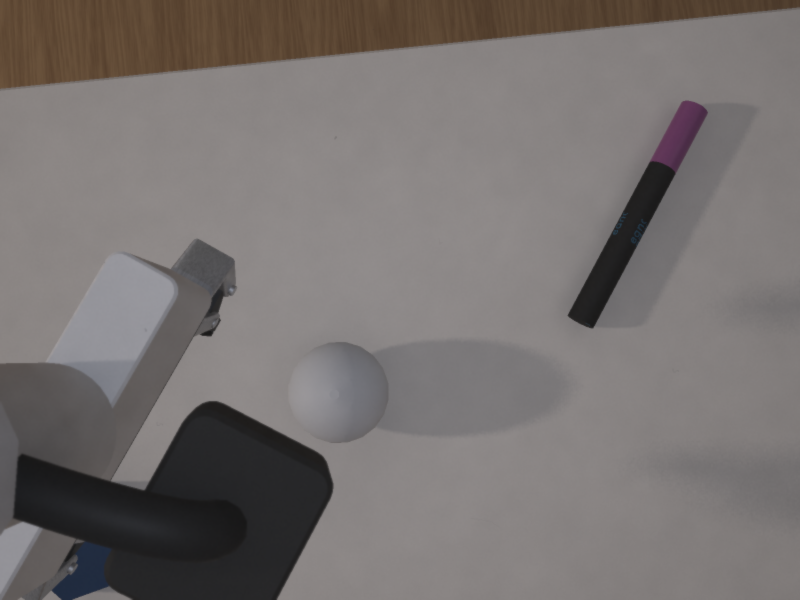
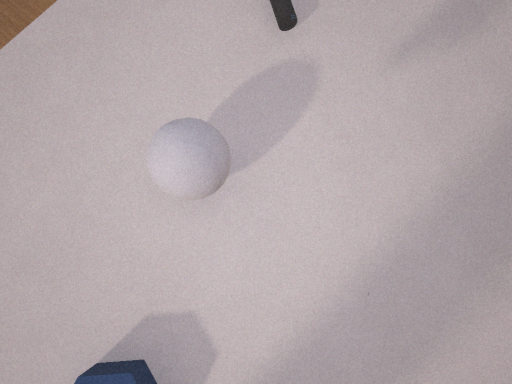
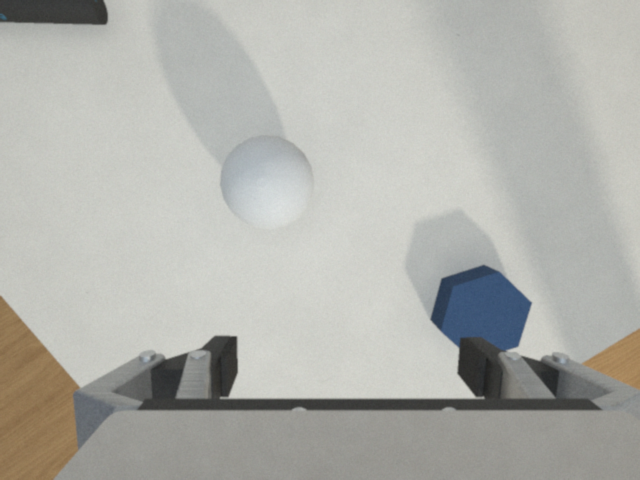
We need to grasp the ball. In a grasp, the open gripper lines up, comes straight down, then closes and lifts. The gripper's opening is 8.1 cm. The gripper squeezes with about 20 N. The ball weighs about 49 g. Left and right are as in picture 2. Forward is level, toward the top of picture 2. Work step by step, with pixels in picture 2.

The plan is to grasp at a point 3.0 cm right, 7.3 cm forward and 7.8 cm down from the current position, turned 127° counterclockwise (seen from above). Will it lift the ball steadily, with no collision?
Open fingertips: (112, 175) and (197, 81)
Their height above the table: 3.8 cm
Way in: clear.
The fingers overlap it by 0.7 cm from their tips.
They meet a corner or a slope.
That's too steep for friction to hold.
Answer: No.
